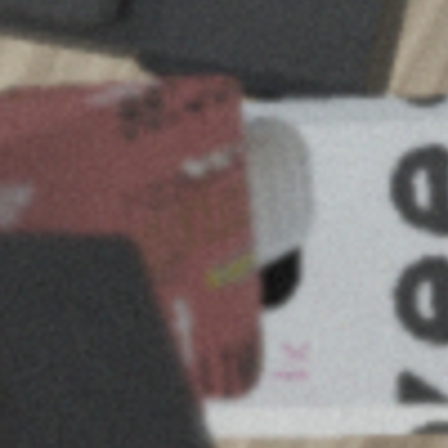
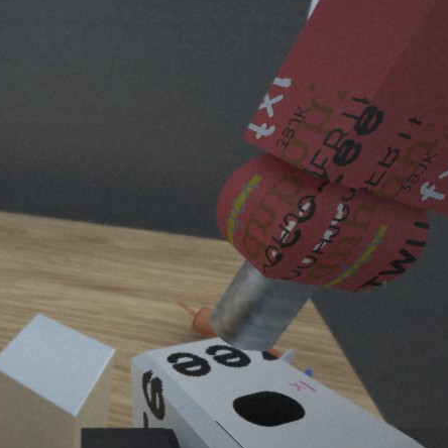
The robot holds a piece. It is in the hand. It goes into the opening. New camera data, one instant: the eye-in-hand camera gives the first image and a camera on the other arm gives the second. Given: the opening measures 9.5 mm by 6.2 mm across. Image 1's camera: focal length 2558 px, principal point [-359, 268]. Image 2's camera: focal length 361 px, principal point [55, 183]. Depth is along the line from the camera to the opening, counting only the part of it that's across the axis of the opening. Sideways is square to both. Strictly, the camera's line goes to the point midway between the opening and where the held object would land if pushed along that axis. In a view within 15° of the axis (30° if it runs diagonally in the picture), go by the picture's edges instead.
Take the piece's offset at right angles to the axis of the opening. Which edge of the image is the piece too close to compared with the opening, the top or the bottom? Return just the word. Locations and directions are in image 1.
top
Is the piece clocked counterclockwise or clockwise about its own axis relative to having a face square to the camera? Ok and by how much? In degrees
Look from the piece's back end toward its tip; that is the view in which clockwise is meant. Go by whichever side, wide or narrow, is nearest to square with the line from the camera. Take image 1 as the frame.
Clockwise, 22°
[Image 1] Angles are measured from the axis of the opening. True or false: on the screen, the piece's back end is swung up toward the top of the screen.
False
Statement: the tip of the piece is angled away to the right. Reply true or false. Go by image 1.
true
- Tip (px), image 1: [273, 183]
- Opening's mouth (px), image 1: [257, 246]
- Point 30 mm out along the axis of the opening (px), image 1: [252, 209]
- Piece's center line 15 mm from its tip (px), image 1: [174, 229]
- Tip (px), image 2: [239, 333]
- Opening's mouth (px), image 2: [268, 407]
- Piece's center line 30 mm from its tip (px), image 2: [381, 128]
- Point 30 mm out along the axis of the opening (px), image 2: [264, 189]
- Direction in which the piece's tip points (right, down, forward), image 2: [-0.31, 0.87, 0.37]
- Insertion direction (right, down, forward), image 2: [0.05, 1.00, 0.05]
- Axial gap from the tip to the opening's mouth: 10.5 mm
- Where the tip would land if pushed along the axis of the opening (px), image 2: [240, 407]
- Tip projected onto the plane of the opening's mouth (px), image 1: [273, 197]
